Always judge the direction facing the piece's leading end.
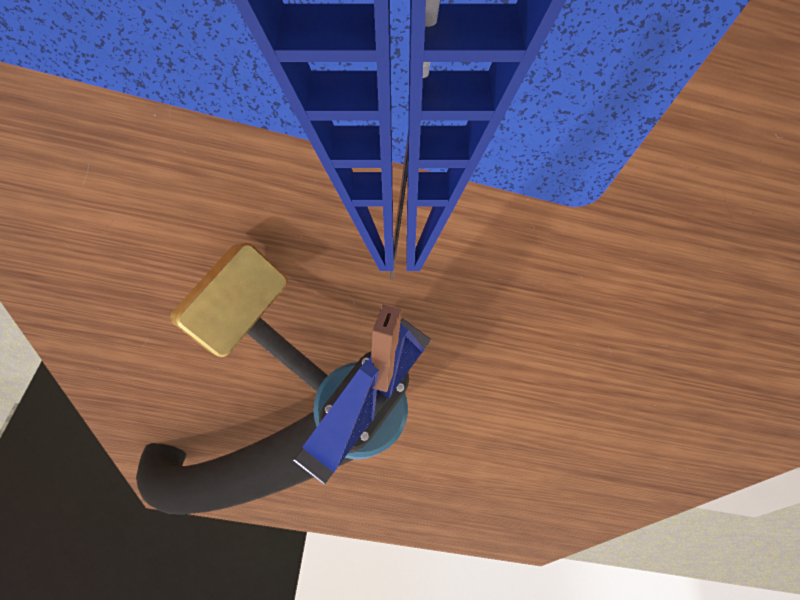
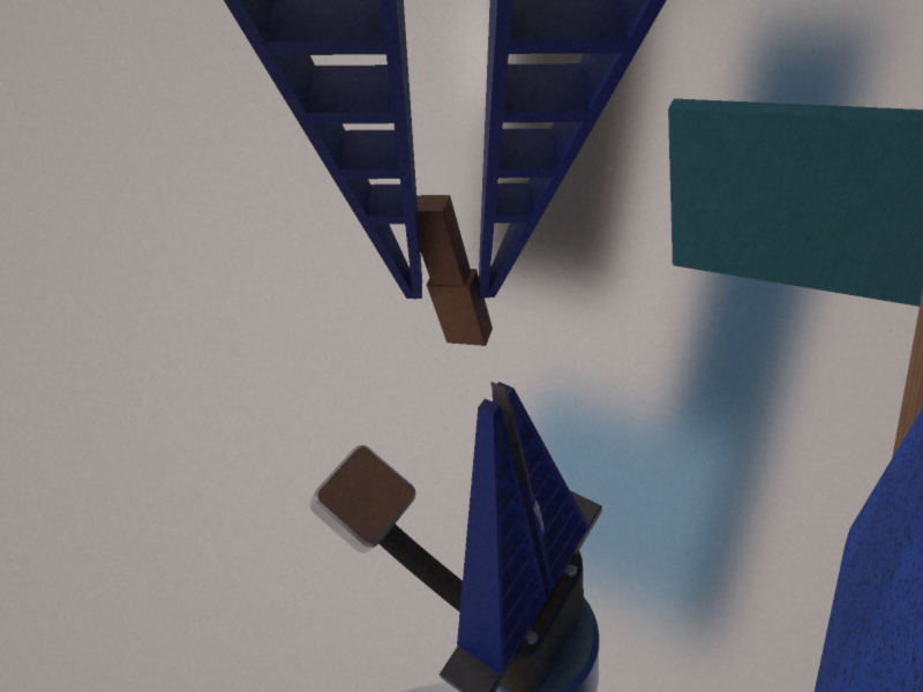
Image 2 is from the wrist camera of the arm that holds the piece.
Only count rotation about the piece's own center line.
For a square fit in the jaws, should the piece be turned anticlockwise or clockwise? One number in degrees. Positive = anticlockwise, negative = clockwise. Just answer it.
-19
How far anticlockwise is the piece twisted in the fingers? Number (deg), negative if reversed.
19
